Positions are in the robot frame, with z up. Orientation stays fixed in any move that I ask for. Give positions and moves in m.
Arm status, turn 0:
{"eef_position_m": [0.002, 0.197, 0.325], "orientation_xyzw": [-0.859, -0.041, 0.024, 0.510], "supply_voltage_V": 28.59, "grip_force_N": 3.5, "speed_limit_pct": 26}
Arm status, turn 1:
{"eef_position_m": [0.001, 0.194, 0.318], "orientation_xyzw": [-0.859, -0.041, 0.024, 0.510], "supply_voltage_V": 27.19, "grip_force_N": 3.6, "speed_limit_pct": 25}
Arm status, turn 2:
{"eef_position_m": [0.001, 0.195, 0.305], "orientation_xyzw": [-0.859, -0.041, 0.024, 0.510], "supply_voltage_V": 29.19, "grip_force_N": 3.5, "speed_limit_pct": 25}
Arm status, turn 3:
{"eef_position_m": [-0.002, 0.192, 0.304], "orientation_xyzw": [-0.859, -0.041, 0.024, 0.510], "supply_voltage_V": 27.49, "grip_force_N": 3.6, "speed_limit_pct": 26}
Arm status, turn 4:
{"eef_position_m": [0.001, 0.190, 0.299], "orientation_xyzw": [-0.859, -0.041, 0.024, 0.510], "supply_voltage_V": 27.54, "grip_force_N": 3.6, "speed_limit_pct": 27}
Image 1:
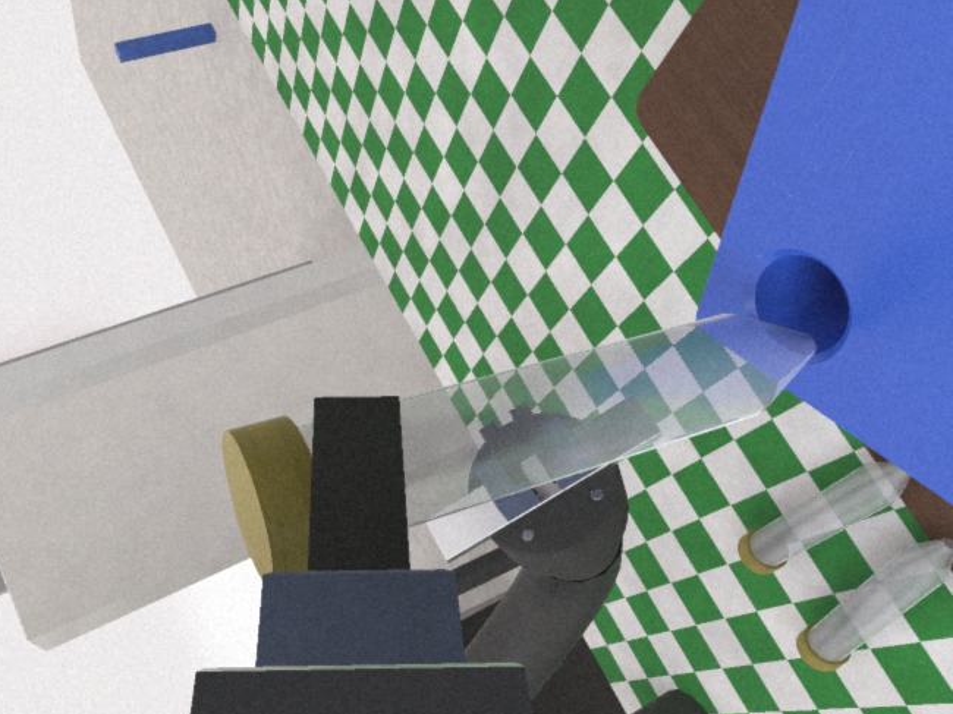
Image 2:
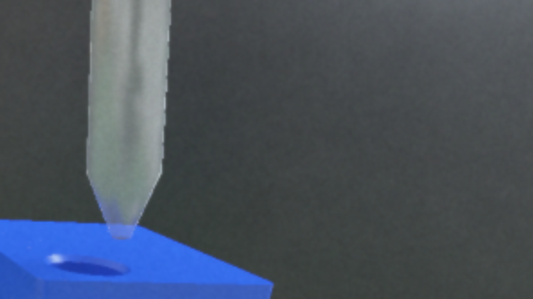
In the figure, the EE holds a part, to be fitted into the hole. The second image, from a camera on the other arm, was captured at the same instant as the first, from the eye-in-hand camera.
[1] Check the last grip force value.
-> 3.6 N
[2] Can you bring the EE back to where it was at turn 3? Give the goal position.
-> [-0.002, 0.192, 0.304]
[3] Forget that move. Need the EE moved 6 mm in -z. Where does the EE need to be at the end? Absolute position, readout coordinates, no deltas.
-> [0.001, 0.190, 0.293]
